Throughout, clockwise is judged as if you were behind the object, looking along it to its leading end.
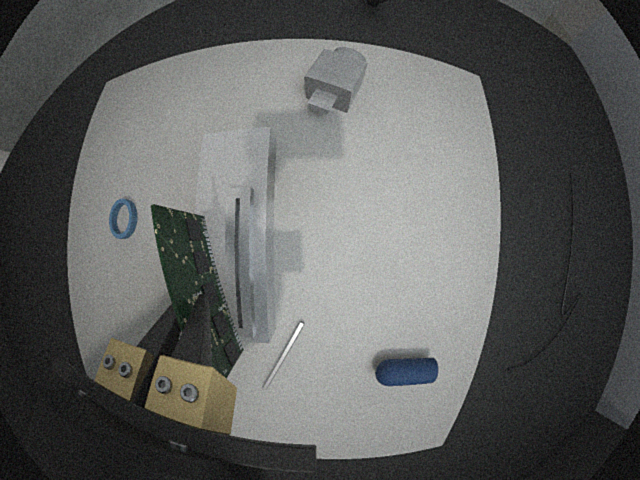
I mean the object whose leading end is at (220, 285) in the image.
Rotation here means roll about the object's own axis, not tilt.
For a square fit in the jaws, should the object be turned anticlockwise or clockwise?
clockwise

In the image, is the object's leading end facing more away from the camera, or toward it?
away

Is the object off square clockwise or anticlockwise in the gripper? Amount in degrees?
15 degrees anticlockwise
